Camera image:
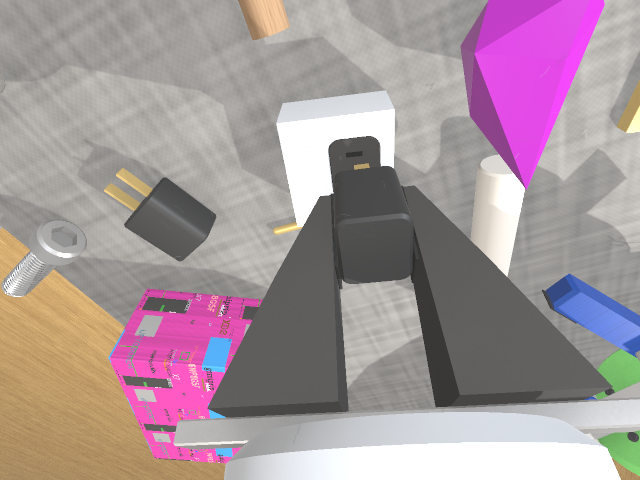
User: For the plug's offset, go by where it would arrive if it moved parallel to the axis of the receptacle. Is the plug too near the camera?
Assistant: No
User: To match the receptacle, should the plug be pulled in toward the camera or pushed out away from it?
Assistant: Pulled in
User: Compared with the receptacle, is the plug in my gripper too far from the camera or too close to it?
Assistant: It's too far from the camera.
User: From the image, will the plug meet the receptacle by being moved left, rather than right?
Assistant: Yes
